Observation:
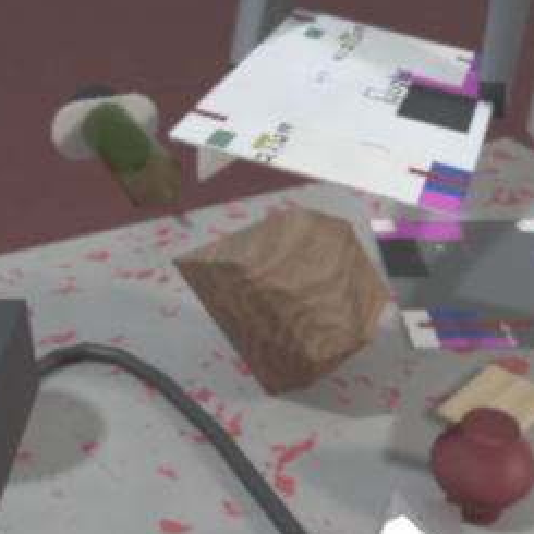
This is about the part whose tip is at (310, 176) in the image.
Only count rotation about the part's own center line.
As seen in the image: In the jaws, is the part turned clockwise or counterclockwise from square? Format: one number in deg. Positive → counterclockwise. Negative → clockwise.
-11.0
